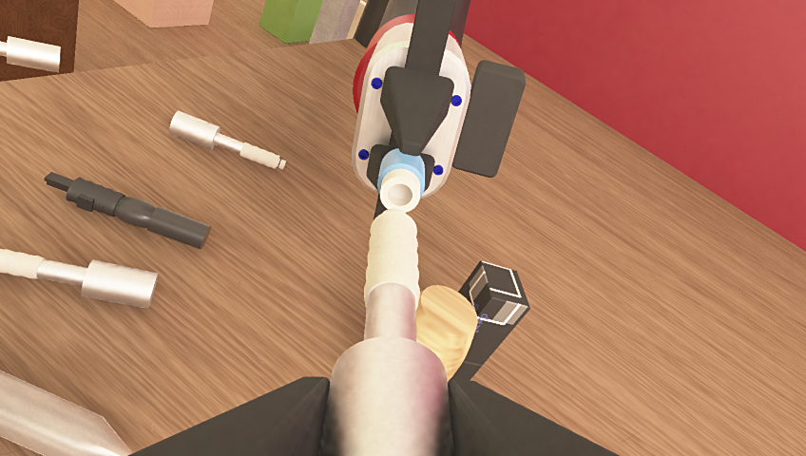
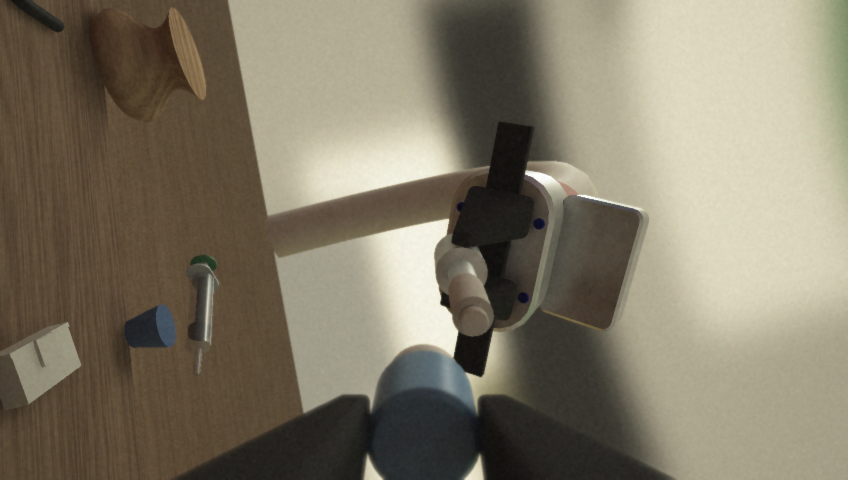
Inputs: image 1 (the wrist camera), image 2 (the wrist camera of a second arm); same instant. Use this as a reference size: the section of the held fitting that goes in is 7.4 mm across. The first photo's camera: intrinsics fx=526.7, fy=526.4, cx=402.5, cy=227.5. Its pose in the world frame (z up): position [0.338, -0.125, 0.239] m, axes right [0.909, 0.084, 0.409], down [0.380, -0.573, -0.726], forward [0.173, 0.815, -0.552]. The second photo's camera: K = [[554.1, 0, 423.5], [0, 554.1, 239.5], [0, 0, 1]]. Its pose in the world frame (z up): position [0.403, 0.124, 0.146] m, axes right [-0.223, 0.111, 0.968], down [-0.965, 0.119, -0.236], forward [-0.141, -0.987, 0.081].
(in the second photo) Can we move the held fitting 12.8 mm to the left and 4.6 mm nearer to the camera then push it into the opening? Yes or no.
No. Swing the held fitting's rear end 2° further from the camera, pivoting on its tip. Then make that move, and guide it straight in.
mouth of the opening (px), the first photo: (400, 195)
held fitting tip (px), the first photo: (393, 220)
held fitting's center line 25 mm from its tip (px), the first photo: (392, 276)
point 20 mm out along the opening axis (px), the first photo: (397, 223)
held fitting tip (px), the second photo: (474, 323)
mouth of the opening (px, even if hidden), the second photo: (423, 379)
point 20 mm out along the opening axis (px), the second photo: (423, 343)
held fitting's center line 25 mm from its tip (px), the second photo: (467, 296)
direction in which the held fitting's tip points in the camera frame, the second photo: [0.00, 0.18, -0.98]
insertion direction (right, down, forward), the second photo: [0.00, 0.14, -0.99]
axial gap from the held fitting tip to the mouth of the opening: 43.4 mm
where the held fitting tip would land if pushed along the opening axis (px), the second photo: (495, 391)
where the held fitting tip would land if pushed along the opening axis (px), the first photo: (400, 157)
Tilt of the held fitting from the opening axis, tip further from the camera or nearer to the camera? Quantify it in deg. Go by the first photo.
0°
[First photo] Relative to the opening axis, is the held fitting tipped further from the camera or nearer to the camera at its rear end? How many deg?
0°
